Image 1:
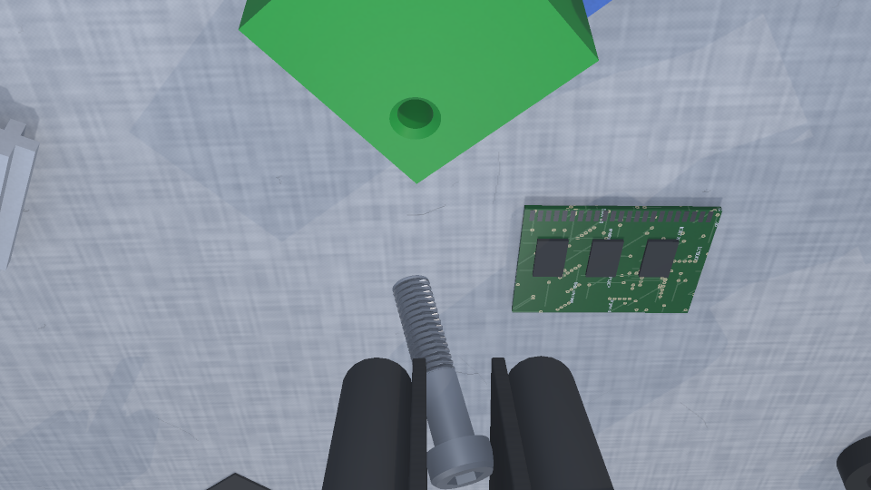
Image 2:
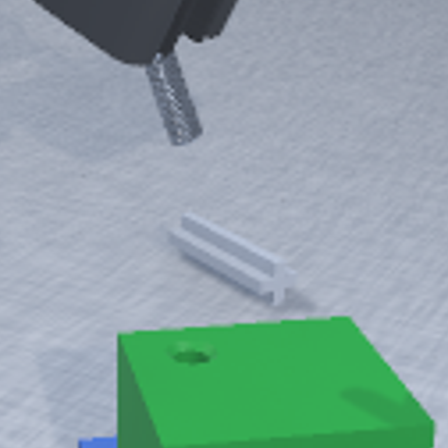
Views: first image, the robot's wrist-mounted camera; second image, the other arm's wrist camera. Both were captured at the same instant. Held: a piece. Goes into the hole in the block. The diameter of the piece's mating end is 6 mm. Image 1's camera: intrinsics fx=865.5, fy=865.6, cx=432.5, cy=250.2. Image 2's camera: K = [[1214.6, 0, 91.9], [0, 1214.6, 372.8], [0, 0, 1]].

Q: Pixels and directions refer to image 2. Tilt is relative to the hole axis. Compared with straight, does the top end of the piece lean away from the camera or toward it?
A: toward
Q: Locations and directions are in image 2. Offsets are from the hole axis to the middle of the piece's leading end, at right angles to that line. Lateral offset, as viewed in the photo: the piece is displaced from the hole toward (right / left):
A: Left
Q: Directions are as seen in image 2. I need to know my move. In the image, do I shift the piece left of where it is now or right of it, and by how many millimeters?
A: Right of it, 2 mm
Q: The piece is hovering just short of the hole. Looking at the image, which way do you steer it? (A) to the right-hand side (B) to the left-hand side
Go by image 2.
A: A
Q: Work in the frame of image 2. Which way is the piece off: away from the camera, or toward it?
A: away
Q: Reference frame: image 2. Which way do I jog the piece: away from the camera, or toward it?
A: toward
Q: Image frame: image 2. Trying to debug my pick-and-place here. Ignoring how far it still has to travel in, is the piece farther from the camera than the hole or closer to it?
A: Farther
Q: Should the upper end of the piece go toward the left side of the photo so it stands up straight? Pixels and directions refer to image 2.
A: No
